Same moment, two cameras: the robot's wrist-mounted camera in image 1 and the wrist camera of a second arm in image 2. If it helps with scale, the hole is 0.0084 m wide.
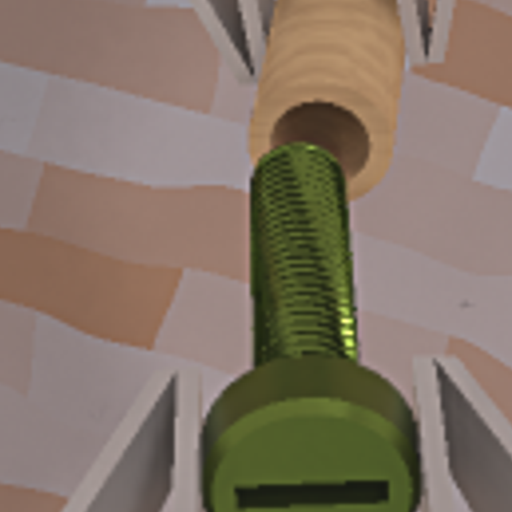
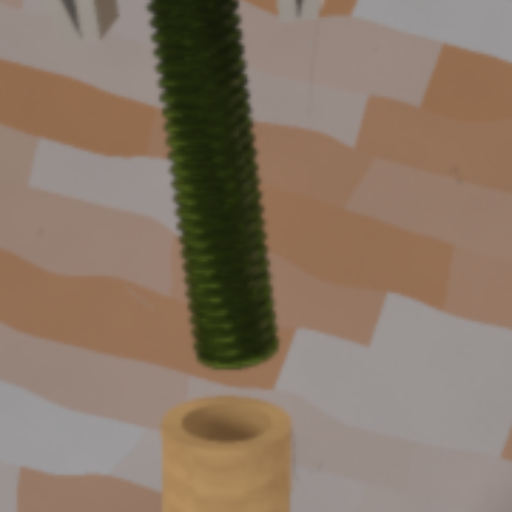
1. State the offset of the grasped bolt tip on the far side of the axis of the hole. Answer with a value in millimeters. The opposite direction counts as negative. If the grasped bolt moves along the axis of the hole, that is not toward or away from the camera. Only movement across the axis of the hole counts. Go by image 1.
-0.6

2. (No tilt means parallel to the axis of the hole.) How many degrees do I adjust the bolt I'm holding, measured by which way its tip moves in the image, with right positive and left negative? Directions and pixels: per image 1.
7°

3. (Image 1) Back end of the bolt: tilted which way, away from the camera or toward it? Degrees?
Toward the camera, 2°

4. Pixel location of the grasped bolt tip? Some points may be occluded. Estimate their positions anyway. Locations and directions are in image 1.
(297, 182)

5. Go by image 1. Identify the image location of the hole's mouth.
(320, 144)

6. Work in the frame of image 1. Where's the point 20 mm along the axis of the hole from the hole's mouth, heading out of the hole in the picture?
(297, 277)

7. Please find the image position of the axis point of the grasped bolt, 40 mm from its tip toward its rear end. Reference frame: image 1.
(311, 483)

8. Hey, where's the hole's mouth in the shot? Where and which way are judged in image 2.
(226, 422)

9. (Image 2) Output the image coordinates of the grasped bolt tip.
(237, 353)

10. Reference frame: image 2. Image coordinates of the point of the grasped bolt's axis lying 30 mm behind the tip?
(195, 26)

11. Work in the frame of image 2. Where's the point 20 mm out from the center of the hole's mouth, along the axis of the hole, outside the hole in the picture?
(226, 218)

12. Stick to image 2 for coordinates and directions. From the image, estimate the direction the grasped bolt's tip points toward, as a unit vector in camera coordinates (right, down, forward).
[0.13, 0.88, 0.45]

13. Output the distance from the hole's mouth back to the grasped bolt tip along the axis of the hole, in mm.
7.4 mm

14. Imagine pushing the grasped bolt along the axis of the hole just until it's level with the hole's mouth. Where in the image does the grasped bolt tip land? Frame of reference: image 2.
(237, 427)

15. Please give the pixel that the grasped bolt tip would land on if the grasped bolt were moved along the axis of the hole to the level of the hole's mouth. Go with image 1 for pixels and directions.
(306, 135)

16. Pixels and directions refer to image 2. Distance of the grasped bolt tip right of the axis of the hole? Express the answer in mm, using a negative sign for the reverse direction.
1.0

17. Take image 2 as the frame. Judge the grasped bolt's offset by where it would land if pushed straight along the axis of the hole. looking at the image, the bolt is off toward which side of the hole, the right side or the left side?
the right side
